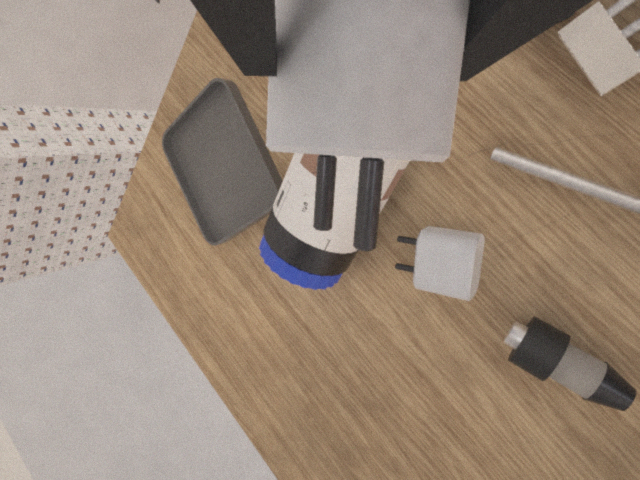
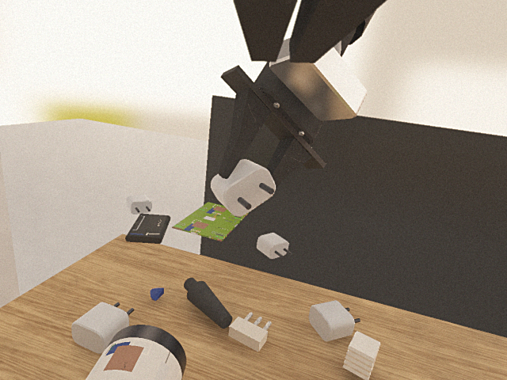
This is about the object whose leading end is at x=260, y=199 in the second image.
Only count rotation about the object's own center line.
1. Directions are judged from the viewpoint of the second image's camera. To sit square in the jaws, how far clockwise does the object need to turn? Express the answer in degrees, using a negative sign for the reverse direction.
-19.4

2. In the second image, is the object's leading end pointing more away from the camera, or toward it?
Toward

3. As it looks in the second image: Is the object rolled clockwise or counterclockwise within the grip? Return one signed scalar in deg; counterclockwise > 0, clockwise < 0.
-19.4
